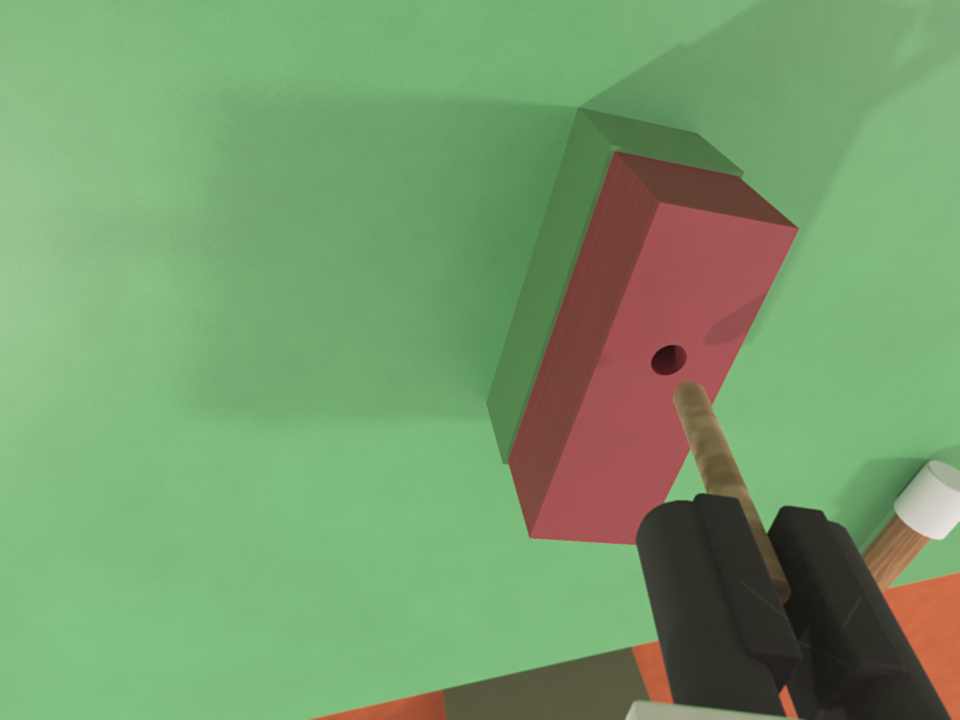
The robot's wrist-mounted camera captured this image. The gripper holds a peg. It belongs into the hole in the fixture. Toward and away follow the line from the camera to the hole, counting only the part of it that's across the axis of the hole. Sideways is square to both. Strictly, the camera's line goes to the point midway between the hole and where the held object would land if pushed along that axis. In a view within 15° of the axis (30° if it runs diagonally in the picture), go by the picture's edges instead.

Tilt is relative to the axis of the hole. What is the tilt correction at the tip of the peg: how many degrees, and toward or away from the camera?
6° toward the camera

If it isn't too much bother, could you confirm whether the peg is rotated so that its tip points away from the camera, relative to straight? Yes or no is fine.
Yes

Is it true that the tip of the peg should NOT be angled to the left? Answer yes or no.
no

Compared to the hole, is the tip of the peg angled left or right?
Right.
